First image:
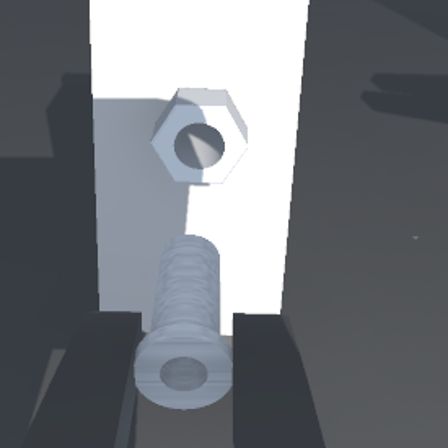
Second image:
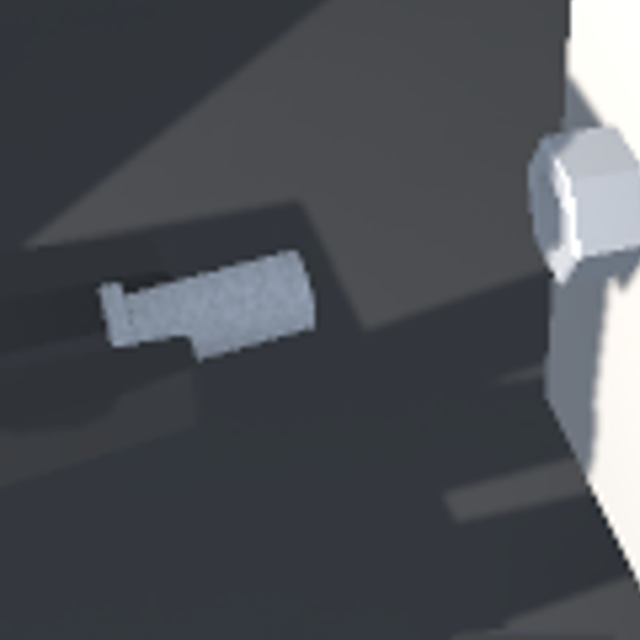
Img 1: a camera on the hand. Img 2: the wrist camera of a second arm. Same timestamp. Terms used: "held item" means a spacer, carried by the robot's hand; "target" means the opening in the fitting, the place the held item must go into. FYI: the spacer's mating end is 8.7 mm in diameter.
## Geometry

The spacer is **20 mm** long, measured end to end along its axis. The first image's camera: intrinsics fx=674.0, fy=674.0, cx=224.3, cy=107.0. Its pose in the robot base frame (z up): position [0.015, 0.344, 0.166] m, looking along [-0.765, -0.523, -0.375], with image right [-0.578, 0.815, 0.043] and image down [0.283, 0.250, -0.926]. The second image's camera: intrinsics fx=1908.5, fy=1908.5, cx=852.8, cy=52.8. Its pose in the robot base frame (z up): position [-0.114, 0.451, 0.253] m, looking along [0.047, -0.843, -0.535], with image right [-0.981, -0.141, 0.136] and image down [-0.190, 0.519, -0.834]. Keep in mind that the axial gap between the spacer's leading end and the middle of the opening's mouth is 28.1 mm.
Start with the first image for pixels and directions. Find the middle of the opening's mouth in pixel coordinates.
(199, 146)

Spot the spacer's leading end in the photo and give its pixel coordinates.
(189, 259)

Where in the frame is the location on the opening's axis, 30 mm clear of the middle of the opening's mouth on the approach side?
(190, 239)

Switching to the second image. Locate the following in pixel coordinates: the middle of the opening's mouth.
(550, 212)

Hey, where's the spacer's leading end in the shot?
(304, 288)

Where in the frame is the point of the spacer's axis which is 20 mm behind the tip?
(116, 340)

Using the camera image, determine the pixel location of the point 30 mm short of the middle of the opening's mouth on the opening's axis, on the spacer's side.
(286, 261)

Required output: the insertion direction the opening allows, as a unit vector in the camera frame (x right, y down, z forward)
[0.89, -0.14, 0.44]

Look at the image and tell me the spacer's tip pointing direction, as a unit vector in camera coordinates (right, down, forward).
[0.88, -0.23, 0.41]

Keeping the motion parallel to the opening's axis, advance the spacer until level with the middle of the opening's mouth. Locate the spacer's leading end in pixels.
(547, 241)

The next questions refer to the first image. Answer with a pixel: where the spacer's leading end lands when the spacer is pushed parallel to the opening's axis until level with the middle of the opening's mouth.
(198, 168)

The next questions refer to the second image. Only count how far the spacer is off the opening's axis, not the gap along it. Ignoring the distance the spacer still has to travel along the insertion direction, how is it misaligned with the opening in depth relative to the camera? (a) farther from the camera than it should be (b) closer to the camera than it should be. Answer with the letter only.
a

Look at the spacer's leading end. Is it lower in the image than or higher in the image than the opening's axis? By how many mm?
Lower, 3.3 mm

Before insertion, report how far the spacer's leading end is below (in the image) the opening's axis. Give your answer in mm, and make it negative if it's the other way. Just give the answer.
3.3

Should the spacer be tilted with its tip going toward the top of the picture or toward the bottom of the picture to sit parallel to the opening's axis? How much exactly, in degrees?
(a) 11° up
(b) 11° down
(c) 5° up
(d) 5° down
d

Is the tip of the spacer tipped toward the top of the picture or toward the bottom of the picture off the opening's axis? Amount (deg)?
Up, 5°

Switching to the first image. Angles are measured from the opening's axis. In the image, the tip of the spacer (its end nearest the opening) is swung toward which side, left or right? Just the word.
left

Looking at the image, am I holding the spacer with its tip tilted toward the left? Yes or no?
Yes
